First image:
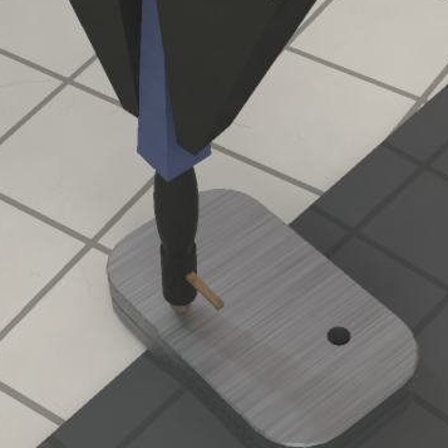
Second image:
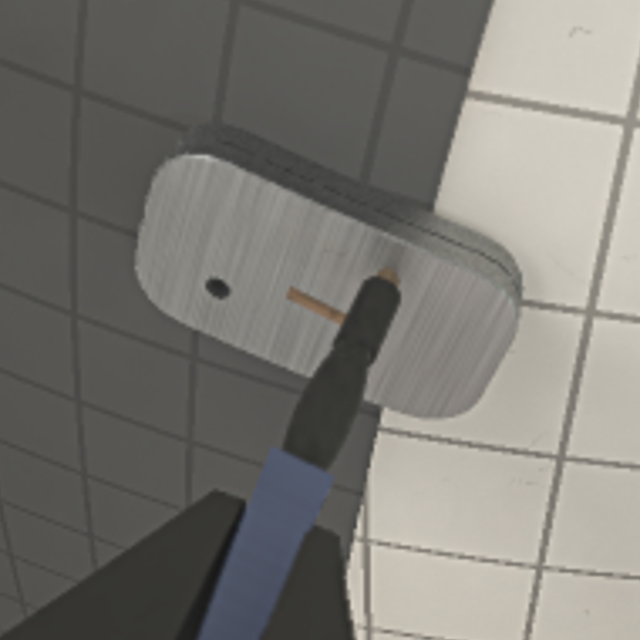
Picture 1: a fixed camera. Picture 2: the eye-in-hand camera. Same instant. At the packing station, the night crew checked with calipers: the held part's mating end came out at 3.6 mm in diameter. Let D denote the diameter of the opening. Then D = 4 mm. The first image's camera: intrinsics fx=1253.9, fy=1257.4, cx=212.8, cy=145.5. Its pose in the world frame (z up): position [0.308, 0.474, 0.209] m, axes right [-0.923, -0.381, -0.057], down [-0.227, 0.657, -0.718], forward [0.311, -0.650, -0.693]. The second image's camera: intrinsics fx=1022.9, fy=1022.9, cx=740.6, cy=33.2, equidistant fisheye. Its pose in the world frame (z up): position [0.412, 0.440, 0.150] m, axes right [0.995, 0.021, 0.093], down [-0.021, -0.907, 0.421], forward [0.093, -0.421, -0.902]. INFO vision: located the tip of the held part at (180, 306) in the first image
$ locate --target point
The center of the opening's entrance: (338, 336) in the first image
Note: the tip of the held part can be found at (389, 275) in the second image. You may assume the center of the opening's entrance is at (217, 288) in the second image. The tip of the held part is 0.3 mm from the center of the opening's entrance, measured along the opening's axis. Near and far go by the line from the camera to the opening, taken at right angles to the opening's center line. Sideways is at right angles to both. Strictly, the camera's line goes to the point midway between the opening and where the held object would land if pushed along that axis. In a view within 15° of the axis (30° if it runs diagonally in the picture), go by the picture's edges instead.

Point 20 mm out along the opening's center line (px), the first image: (340, 257)
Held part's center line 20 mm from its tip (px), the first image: (177, 236)
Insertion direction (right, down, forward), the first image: [0.06, 0.72, 0.69]
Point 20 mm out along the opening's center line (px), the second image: (173, 381)
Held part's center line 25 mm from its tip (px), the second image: (335, 392)
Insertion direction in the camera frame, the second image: [-0.09, -0.42, 0.90]
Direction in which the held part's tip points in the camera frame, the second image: [-0.01, -0.37, 0.93]
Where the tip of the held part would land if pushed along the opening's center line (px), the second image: (390, 274)
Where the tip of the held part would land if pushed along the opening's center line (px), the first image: (180, 307)
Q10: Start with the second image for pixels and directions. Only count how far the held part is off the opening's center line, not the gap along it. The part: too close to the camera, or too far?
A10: Too close
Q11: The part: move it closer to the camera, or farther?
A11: Farther
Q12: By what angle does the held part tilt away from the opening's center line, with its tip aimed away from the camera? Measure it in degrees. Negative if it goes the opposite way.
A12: +1
